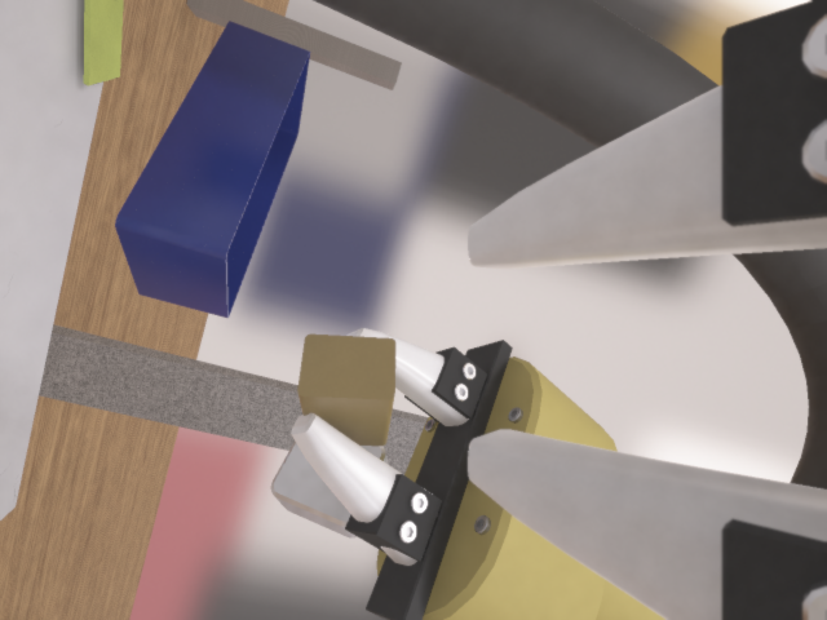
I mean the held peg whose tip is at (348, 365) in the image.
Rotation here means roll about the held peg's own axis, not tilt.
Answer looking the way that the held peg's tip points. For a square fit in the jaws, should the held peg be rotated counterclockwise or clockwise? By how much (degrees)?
counterclockwise, 22 degrees
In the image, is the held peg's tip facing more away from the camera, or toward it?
toward
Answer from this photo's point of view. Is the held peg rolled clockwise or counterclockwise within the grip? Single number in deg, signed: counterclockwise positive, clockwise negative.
+22
